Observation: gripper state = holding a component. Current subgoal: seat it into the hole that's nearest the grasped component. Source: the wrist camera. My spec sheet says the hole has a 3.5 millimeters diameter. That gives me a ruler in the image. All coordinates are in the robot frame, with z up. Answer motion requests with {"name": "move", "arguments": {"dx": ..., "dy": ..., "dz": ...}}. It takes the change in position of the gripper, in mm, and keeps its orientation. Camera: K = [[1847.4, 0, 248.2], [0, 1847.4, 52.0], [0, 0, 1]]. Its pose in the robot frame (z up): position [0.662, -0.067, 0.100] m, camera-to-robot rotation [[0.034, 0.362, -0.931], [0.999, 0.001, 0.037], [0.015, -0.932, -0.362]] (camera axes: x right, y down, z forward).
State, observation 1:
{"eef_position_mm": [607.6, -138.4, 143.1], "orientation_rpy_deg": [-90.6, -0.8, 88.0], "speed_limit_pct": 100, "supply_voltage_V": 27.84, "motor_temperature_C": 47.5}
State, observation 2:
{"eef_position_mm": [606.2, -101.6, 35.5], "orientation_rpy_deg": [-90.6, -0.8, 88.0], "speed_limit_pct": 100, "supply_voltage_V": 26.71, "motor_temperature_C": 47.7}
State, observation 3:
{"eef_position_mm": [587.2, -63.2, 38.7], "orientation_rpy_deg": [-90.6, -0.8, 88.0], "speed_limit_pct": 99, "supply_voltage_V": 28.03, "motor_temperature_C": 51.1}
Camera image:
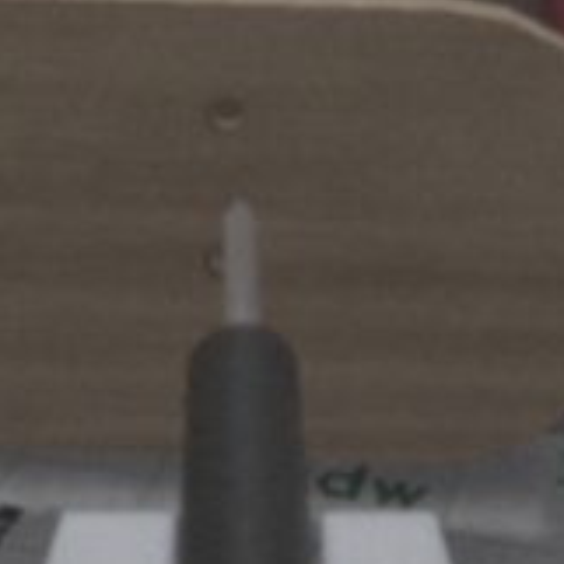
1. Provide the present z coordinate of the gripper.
38.7
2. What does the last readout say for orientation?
[-90.6, -0.8, 88.0]
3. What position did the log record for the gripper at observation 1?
[607.6, -138.4, 143.1]
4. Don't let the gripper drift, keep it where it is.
{"name": "move", "arguments": {"dx": 0.0, "dy": 0.0, "dz": 0.0}}
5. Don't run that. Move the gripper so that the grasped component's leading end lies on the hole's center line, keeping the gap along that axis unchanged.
{"name": "move", "arguments": {"dx": -0.2, "dy": -1.9, "dz": 1.8}}
